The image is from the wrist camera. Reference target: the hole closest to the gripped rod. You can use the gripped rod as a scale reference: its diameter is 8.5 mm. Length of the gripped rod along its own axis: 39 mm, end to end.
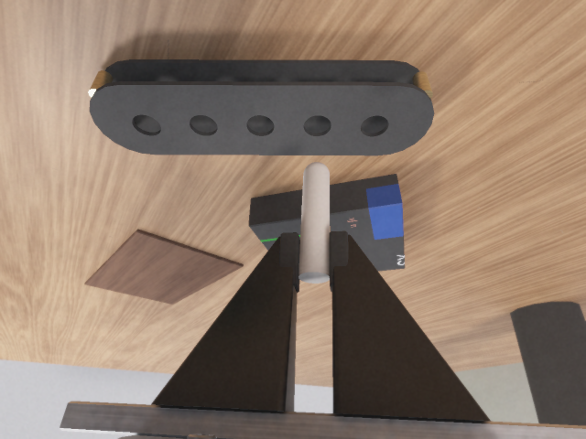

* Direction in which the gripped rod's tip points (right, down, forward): [0.05, -0.86, 0.51]
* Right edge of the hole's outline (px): x=331, y=125
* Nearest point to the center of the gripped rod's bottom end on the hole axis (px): x=319, y=168
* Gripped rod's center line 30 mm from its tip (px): x=314, y=246
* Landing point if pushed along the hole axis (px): x=315, y=122
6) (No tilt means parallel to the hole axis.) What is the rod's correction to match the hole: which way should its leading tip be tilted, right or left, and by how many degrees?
Left, 3 degrees
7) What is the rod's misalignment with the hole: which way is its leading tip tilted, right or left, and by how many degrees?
Right, 3 degrees
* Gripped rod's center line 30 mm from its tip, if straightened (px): x=319, y=246
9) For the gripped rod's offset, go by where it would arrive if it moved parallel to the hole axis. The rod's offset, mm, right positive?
-0.8 mm
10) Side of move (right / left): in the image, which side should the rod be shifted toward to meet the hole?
Right
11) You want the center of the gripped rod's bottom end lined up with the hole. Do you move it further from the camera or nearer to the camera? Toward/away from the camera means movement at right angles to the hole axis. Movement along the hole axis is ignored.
Further
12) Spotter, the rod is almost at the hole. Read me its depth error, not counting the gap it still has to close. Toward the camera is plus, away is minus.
+1.8 mm
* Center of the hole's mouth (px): x=317, y=126
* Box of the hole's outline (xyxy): [303, 115, 331, 136]
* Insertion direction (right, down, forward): [0.01, -0.85, 0.53]
